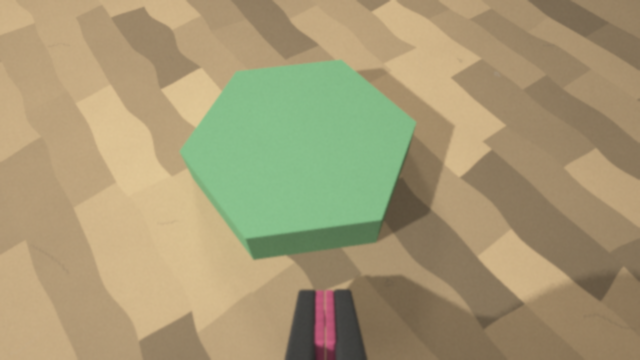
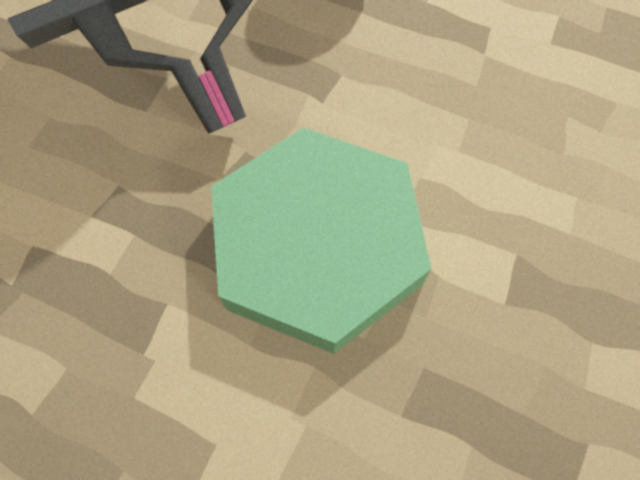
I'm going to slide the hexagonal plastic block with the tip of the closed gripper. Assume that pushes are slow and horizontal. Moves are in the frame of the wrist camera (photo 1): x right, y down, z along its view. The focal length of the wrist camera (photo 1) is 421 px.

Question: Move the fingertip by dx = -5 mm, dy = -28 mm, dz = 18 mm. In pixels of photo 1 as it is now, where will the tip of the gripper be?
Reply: [309, 201]

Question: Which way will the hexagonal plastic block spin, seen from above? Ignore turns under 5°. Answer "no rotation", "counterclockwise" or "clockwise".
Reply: no rotation

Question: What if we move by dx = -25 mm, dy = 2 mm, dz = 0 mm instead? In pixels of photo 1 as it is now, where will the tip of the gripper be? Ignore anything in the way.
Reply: [229, 315]

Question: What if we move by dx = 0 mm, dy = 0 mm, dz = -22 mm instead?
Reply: [326, 341]
